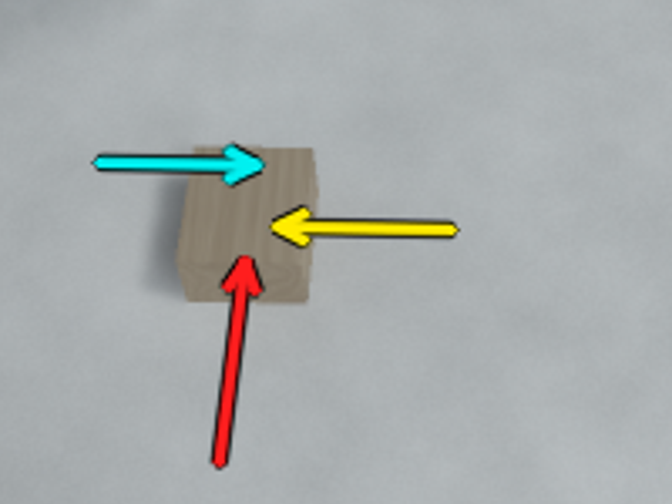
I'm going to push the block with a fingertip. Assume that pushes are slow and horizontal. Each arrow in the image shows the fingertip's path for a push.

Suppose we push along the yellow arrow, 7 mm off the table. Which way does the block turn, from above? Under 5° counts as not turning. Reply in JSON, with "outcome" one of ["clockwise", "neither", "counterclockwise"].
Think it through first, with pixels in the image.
The push goes from [451, 230] to [277, 226].
In the image, it goes mostly left.
The center of mass is at [250, 224].
The push's line passes through the center of mass.
Pushing left, through the center of mass, slides it with almost no turn.
Answer: {"outcome": "neither"}
